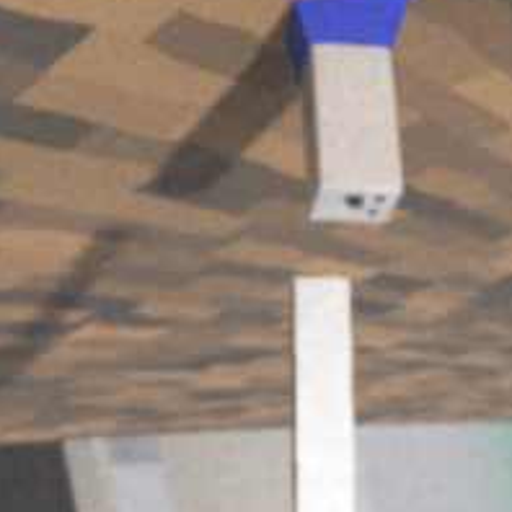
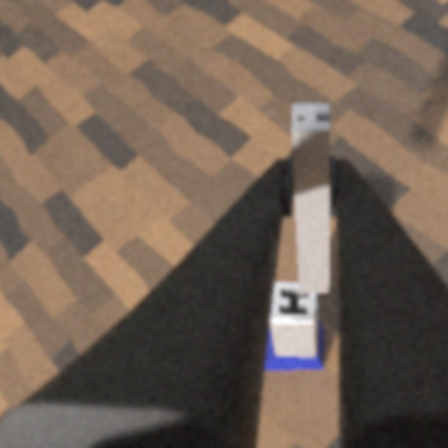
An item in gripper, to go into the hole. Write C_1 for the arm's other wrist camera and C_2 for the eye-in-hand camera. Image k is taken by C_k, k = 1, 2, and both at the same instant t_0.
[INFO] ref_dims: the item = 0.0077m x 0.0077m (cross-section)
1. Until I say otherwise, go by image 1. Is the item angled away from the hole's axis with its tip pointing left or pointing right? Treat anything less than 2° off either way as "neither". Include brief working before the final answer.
Tip at (318, 283)
30 mm back along its center line: (321, 485)
If it were straight, that would be at (324, 484)
The difference has a component of 3.9 px left
At about 6.9 px/mm, that's 3.9 / 6.9 = 0.6 mm
Its back end leans asin(0.6 / 30) = 1° that way, so its tip points right
Answer: neither

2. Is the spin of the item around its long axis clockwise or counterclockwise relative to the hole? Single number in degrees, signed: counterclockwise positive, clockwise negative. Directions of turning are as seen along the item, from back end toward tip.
2

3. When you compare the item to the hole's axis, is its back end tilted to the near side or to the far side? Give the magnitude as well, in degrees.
far side, 7°

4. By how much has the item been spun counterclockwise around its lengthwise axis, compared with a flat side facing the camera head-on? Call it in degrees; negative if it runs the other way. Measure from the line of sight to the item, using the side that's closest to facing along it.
-7
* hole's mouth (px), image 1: (353, 206)
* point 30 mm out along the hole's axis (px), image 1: (363, 397)
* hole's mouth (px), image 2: (293, 301)
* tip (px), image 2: (314, 280)
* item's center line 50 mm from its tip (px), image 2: (311, 151)
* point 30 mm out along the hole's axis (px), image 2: (289, 248)
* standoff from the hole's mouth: 12.8 mm
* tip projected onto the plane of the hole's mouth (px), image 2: (315, 301)
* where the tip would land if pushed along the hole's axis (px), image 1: (315, 205)

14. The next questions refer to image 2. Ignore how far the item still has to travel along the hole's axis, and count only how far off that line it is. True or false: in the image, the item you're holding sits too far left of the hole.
False

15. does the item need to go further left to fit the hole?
yes
